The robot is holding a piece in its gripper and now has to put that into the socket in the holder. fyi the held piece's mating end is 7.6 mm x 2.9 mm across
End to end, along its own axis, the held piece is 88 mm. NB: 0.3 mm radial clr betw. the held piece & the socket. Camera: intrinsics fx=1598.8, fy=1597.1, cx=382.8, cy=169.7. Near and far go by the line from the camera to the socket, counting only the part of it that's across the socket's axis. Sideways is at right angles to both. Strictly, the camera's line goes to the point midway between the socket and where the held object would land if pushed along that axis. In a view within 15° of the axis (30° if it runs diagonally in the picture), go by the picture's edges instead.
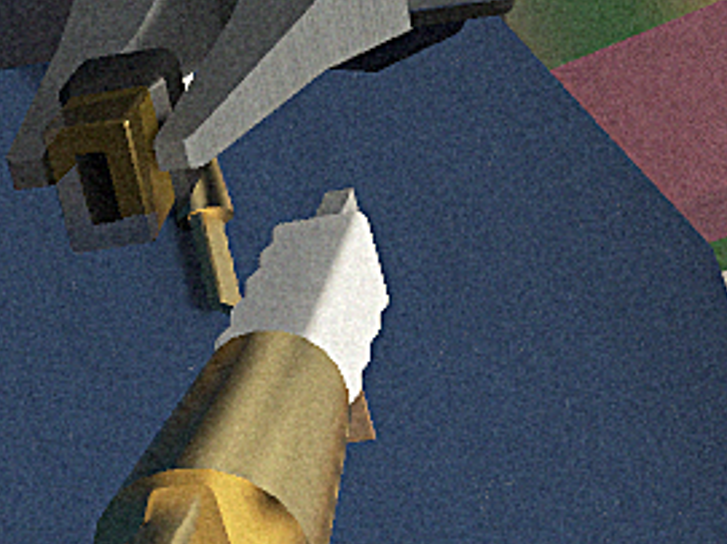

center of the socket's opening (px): [98, 188]
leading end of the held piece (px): [348, 222]
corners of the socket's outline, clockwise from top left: [74, 155], [104, 150], [122, 220], [92, 225]
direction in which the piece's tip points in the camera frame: [0.14, -0.36, 0.92]
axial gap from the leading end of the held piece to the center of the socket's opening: 5 mm
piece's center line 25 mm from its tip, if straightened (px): [327, 325]
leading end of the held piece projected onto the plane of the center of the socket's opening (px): [351, 205]
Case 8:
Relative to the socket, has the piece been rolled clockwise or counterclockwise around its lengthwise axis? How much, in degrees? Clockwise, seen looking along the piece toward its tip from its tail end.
3° counterclockwise
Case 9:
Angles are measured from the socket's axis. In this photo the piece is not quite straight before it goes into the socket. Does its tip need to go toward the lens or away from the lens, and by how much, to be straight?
Away from the lens, 3°
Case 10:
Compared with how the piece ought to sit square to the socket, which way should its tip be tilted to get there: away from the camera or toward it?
Away from the camera
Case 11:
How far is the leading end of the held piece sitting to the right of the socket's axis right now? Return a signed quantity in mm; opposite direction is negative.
+26
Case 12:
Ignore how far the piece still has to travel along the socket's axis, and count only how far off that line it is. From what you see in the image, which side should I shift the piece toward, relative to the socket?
The left
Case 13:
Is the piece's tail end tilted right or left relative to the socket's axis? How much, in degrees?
4° left
